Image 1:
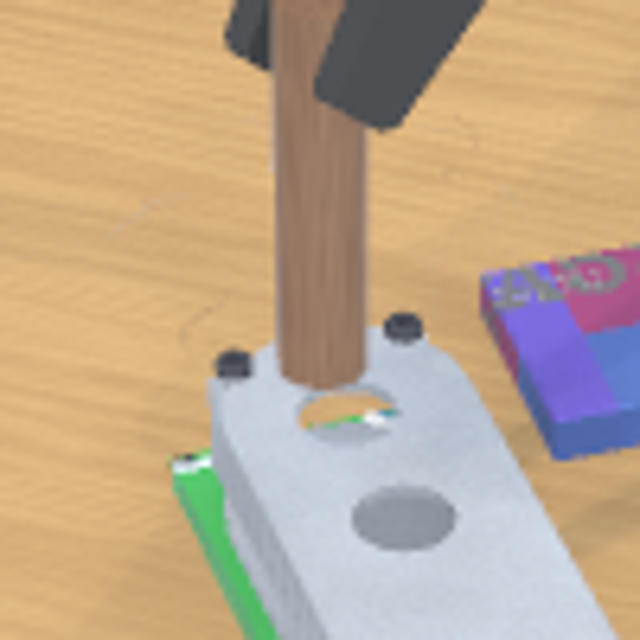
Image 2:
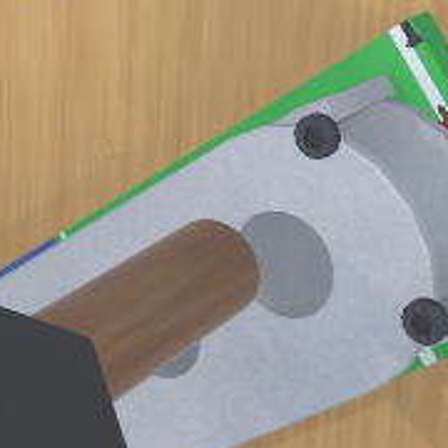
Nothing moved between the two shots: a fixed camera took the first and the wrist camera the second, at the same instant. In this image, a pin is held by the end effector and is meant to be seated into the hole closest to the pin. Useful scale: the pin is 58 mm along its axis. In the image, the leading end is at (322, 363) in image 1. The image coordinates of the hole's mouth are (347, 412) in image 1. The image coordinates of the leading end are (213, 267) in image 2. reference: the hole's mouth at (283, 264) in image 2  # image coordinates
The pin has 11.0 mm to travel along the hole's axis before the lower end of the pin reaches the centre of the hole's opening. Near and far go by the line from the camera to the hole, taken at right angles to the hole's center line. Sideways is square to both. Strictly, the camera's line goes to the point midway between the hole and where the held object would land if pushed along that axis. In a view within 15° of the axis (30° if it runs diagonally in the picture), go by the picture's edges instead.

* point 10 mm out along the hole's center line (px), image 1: (346, 356)
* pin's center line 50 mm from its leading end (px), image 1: (319, 51)
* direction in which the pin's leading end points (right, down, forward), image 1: [0.00, 0.72, 0.69]
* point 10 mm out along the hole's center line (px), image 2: (242, 288)
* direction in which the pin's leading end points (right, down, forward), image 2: [0.61, -0.21, 0.76]
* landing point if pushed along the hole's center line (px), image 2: (259, 242)
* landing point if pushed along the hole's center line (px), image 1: (324, 425)
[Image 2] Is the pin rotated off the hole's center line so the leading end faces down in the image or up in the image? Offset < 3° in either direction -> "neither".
neither
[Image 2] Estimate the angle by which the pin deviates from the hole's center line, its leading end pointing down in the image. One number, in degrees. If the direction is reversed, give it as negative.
-2
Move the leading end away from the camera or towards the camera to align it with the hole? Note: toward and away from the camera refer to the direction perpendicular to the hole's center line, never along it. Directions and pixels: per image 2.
towards
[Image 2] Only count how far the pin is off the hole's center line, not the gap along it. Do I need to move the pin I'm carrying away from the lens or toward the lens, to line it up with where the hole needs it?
I need to move it toward the lens.
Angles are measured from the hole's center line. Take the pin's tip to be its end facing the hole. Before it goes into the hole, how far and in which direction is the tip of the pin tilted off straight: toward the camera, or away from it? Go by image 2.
3° away from the camera
